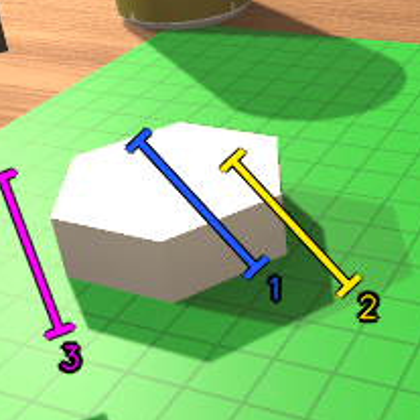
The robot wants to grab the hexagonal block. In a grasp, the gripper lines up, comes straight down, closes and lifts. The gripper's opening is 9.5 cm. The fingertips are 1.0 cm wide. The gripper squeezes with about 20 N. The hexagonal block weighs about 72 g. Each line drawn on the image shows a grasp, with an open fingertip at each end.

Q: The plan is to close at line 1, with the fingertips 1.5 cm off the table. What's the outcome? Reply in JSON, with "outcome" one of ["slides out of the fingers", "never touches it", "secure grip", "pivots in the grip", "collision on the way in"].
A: {"outcome": "secure grip"}
